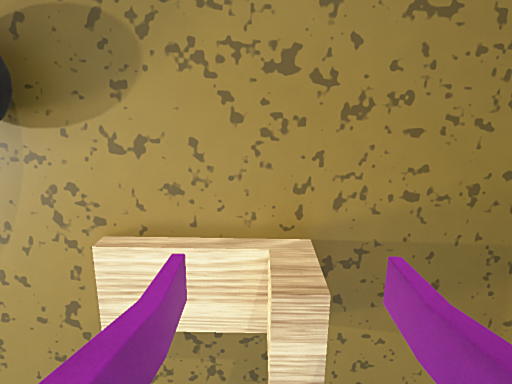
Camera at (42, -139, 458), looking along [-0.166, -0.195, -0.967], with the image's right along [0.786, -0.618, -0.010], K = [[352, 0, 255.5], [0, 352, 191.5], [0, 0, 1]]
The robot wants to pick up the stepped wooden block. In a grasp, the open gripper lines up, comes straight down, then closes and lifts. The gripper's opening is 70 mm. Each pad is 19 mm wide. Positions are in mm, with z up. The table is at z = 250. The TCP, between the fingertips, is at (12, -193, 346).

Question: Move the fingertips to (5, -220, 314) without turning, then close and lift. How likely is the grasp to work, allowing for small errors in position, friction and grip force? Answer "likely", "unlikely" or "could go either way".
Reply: could go either way

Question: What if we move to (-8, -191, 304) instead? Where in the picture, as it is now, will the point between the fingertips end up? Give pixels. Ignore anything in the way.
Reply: (242, 255)

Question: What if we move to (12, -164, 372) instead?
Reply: (225, 248)
